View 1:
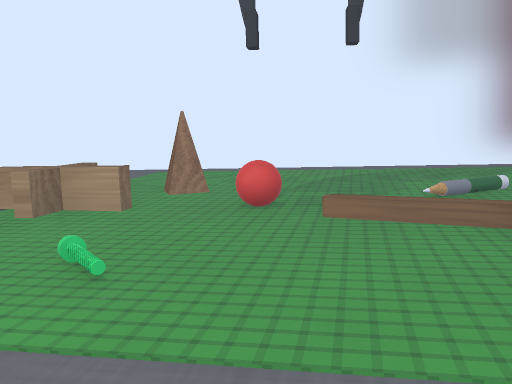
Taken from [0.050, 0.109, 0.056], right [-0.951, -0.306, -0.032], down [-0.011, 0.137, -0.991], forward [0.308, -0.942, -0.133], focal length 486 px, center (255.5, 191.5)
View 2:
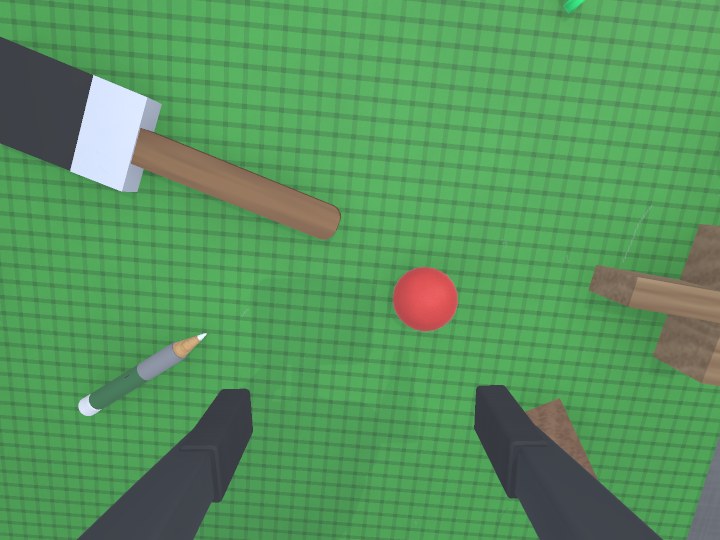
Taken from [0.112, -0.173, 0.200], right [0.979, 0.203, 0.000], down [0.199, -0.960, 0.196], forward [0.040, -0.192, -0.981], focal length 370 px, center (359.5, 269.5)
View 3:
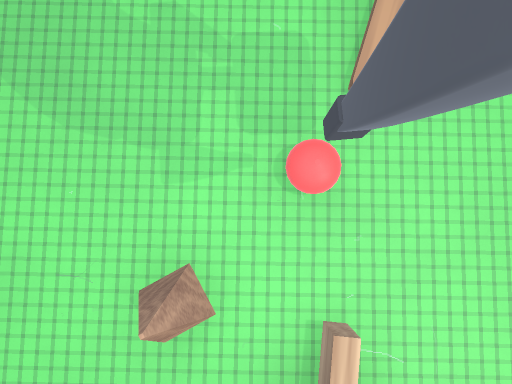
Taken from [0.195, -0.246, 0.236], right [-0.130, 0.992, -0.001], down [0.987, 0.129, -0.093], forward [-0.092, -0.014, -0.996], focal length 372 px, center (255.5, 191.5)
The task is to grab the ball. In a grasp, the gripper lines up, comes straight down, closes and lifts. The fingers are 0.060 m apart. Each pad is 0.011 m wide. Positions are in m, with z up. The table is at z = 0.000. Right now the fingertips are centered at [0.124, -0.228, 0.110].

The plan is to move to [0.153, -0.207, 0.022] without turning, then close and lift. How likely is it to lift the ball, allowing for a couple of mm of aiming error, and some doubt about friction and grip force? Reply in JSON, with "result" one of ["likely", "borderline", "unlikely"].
{"result": "borderline"}

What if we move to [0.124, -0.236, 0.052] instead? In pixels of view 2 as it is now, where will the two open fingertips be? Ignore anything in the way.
[288, 349] and [429, 347]

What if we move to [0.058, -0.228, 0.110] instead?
[4, 365] and [232, 361]

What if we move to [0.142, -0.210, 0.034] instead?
[342, 290] and [472, 288]

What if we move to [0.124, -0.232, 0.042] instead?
[293, 332] and [426, 330]

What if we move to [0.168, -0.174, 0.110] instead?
[463, 247] and [707, 243]

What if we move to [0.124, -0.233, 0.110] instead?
[249, 426] and [469, 423]

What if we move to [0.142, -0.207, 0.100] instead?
[334, 338] and [544, 335]

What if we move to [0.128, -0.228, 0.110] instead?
[268, 414] and [490, 411]
